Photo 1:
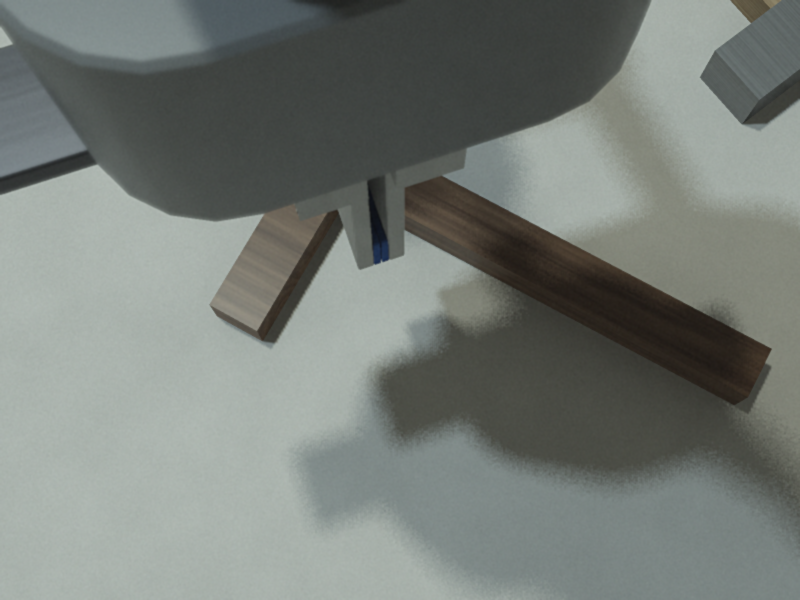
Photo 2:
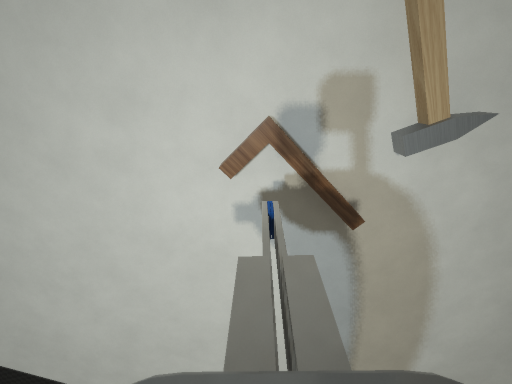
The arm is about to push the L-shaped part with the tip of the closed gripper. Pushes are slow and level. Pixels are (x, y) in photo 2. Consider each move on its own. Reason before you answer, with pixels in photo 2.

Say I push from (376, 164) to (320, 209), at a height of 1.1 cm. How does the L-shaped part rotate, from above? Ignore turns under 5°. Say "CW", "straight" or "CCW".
Center of mass: (296, 171)
Looking along the push, its line passes 5.2 cm left of the center of mass.
Pushing on the left turns it clockwise.
Answer: CW

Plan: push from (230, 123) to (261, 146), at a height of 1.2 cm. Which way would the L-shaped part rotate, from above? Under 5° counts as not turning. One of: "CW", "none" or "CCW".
Center of mass: (296, 171)
The line of the push goes through the center of mass.
That leaves almost no lever to turn it.
Answer: none

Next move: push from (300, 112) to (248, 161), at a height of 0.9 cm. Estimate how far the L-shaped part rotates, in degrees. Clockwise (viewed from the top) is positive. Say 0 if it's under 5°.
Center of mass: (296, 171)
Looking along the push, its line passes 4.2 cm right of the center of mass.
Pushing on the right turns it counterclockwise.
Answer: -31
